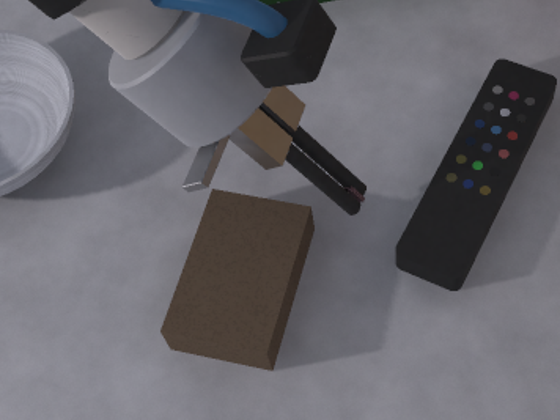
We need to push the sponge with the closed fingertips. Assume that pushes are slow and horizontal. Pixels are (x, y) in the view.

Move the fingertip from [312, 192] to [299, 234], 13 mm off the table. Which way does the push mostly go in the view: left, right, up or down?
down

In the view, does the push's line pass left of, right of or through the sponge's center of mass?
Right of it

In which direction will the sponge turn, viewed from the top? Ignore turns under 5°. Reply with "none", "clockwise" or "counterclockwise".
clockwise
